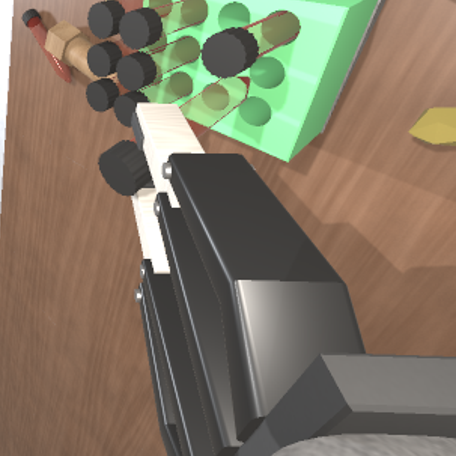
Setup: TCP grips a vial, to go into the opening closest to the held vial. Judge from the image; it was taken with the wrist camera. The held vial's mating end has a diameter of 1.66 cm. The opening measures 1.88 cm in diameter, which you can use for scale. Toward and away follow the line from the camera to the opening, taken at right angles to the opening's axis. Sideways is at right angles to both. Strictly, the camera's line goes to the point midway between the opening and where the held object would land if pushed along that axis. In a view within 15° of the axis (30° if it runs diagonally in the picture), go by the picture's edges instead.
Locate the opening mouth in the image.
(266, 72)
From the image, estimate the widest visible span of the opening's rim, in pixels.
36 px
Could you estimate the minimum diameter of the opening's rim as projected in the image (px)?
32 px
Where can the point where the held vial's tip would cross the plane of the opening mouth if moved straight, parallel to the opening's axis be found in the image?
(261, 71)
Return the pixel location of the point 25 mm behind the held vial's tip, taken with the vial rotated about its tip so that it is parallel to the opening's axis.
(222, 93)
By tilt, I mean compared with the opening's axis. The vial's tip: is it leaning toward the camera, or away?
toward
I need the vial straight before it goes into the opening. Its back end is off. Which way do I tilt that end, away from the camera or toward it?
Toward the camera.
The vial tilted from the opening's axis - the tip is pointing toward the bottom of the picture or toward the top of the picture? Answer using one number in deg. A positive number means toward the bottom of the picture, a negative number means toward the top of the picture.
-4
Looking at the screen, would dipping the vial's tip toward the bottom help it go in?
Yes
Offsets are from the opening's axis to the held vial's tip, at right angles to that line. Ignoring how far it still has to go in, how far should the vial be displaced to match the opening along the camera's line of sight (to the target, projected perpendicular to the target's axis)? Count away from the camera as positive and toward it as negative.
-2 mm
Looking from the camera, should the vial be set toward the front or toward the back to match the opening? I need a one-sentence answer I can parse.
It should be set toward the front.
